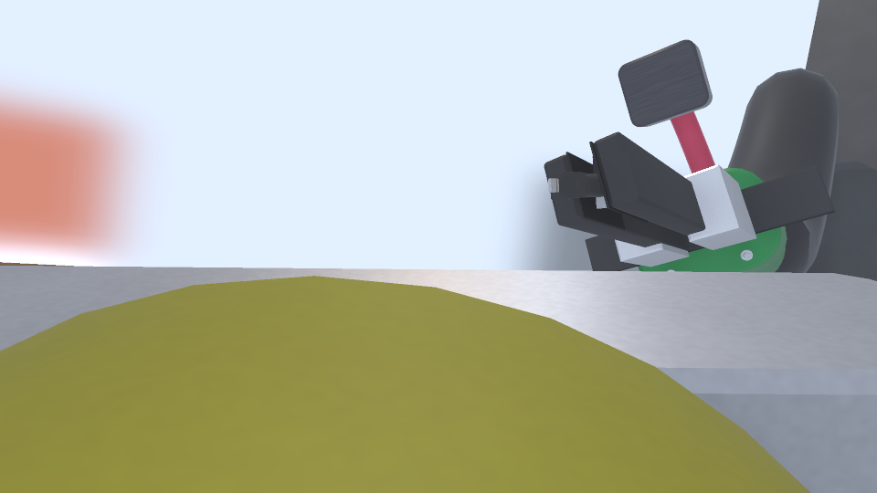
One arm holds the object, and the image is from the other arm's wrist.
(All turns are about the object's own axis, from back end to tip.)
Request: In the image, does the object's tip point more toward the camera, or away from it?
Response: toward
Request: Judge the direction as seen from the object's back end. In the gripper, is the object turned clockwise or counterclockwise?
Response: counterclockwise
